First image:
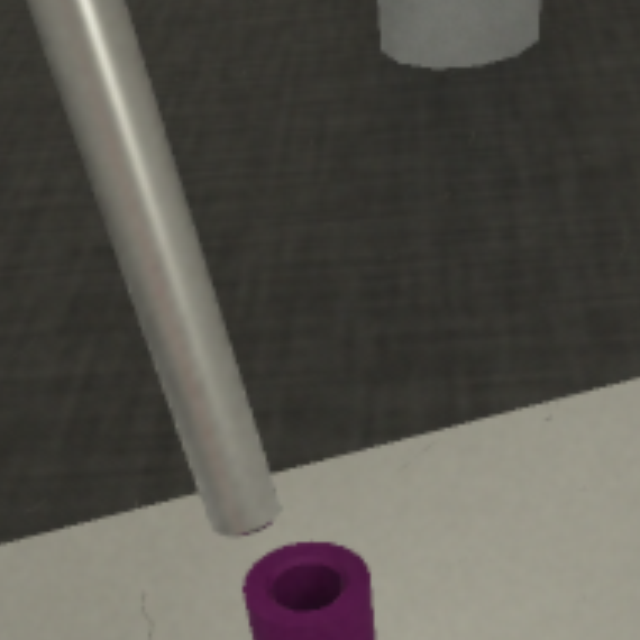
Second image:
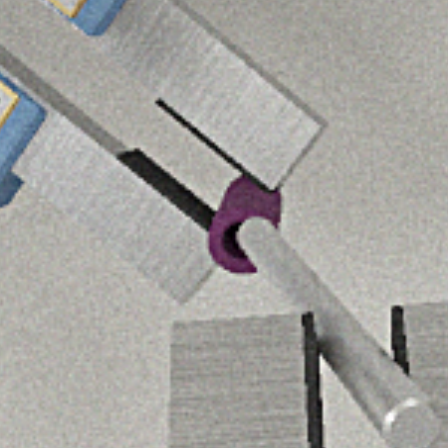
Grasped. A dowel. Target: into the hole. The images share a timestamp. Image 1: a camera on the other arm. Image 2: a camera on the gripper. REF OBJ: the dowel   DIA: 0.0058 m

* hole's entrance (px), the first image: (306, 582)
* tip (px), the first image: (247, 522)
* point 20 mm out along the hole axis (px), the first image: (275, 368)
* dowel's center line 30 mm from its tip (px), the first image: (110, 104)
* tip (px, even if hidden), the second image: (255, 234)
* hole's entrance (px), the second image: (241, 242)
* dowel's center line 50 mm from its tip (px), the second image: (358, 361)
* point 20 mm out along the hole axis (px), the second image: (230, 279)
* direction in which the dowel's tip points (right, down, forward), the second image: [-0.36, -0.38, 0.85]
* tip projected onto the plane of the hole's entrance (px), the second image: (258, 224)
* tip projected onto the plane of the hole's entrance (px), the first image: (259, 584)

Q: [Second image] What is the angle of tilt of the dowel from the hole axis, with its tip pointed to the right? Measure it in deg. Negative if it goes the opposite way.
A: -16

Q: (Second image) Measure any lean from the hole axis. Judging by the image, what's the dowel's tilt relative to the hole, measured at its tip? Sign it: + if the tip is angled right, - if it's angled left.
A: -16°

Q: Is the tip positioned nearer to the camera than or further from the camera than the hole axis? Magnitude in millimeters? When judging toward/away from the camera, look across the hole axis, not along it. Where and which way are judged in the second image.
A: nearer, 3.6 mm

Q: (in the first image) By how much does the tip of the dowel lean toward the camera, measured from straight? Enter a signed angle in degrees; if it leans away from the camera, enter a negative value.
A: 14°

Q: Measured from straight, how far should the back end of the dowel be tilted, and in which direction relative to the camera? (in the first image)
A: 14°, toward the camera
